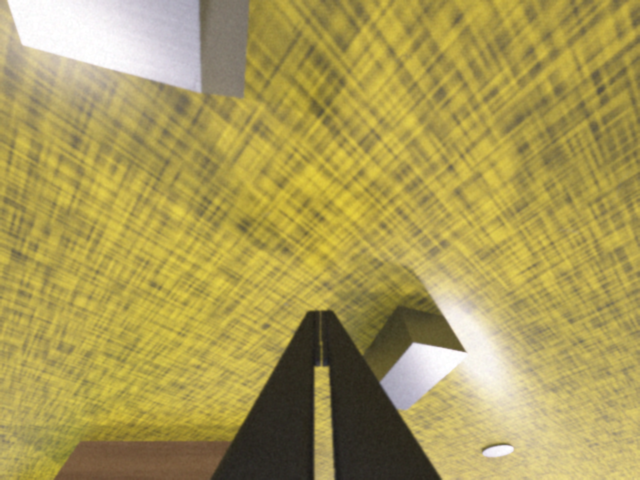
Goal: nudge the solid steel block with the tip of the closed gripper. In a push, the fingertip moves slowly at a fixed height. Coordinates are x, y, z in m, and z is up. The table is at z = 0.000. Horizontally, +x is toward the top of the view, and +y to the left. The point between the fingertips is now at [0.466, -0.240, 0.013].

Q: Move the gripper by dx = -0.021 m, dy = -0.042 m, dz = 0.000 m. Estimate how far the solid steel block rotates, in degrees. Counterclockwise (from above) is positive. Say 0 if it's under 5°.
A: -24

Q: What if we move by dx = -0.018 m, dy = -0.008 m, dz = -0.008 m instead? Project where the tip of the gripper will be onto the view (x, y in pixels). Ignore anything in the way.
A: [337, 325]
